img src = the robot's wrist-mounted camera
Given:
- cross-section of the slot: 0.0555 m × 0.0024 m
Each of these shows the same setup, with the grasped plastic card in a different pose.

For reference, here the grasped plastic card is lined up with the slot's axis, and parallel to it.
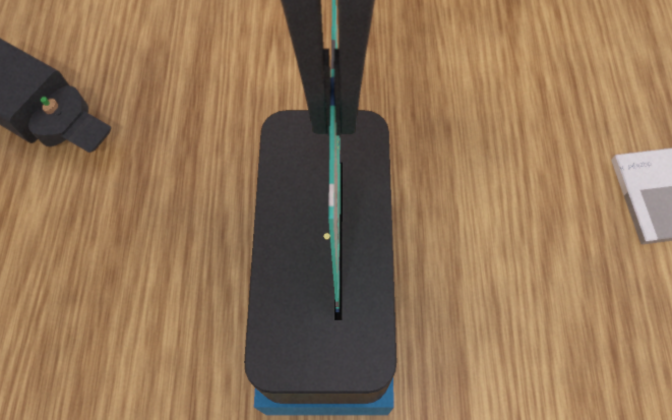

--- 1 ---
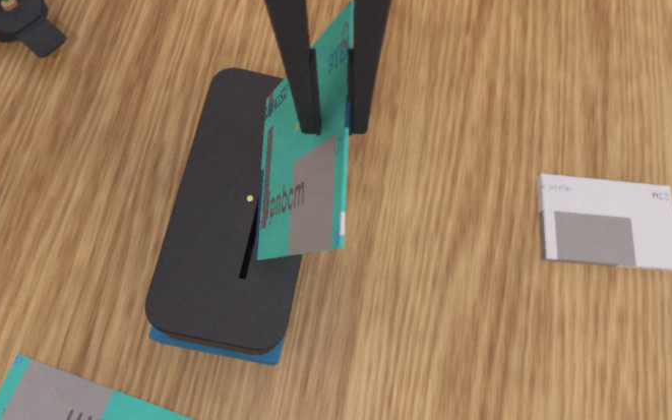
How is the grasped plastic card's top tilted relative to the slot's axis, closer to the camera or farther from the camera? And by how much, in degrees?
Closer, 7 degrees
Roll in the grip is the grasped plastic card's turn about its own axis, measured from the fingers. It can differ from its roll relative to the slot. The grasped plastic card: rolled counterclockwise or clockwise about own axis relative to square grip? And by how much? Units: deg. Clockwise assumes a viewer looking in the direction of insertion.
Clockwise, 2 degrees
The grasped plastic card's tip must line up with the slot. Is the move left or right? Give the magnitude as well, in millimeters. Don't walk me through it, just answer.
Right, 0.6 mm
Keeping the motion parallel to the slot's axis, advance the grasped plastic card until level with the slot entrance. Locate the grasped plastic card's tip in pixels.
(260, 192)

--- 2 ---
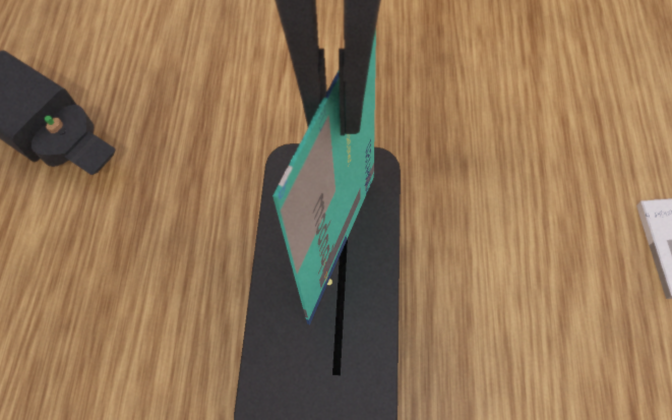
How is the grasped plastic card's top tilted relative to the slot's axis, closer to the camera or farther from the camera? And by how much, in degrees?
Farther, 4 degrees
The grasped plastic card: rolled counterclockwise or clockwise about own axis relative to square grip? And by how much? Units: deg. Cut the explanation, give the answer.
Clockwise, 22 degrees
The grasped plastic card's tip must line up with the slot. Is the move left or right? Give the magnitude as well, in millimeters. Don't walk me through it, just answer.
Left, 1.0 mm
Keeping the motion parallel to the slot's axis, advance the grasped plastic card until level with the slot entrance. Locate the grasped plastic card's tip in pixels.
(342, 249)

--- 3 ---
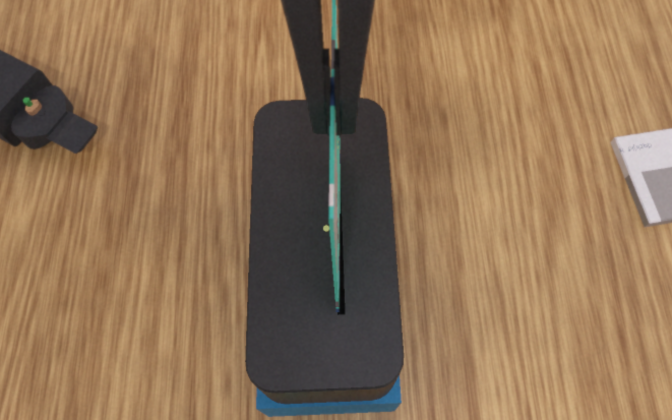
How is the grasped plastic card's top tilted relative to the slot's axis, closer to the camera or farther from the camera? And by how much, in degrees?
0 degrees
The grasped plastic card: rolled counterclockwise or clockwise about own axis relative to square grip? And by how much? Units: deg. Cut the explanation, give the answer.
0 degrees
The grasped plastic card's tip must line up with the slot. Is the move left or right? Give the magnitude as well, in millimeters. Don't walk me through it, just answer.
Right, 0.1 mm
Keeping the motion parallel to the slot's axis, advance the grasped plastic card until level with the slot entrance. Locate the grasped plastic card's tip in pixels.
(338, 228)
